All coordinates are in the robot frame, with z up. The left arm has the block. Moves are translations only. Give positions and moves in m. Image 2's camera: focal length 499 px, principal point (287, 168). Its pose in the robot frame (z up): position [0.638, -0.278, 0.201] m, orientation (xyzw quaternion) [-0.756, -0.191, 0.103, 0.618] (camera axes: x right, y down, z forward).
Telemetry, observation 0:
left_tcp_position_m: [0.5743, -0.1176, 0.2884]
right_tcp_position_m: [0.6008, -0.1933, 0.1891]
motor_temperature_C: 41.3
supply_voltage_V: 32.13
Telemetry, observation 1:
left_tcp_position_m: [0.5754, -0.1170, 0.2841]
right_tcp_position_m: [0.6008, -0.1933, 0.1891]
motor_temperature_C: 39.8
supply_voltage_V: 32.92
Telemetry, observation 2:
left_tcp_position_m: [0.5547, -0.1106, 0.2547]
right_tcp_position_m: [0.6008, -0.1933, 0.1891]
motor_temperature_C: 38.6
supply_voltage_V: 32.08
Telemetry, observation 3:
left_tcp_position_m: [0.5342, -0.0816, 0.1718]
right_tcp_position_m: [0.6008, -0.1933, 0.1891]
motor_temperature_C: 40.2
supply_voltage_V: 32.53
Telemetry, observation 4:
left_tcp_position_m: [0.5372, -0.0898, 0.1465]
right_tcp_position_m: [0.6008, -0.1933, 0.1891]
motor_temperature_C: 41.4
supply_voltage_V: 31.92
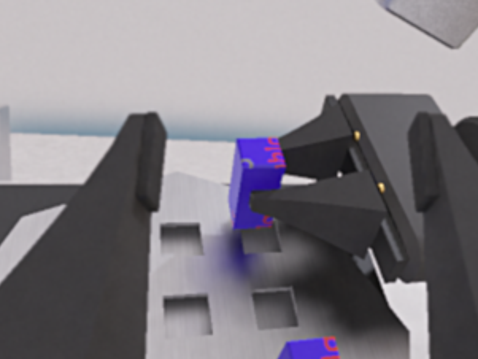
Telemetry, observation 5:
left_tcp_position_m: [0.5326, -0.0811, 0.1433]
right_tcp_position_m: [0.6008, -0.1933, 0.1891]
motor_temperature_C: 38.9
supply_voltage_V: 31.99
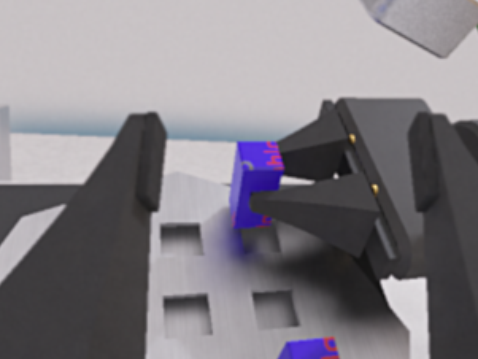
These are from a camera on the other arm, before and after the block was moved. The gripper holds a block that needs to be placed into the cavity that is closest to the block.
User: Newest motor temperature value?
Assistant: 38.9 C
